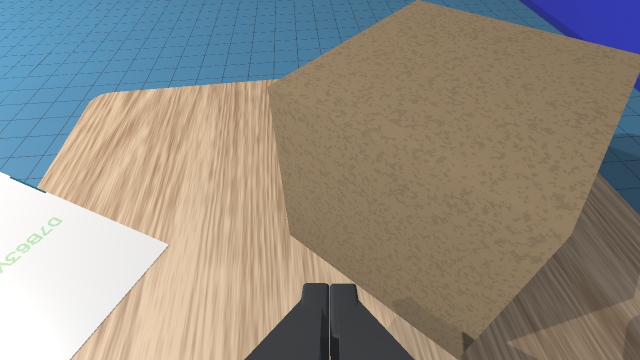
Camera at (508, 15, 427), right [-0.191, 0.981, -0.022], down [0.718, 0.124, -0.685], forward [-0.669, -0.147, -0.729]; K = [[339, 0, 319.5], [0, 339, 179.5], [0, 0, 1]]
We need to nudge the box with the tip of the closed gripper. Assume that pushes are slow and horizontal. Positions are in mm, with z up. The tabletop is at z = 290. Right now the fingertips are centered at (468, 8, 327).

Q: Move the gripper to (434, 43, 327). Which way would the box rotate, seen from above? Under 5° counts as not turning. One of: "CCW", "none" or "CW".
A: CCW

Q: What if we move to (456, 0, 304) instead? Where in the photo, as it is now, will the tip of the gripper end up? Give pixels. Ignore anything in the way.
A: (313, 299)

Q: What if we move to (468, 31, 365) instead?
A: (438, 256)

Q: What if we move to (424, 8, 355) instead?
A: (352, 144)
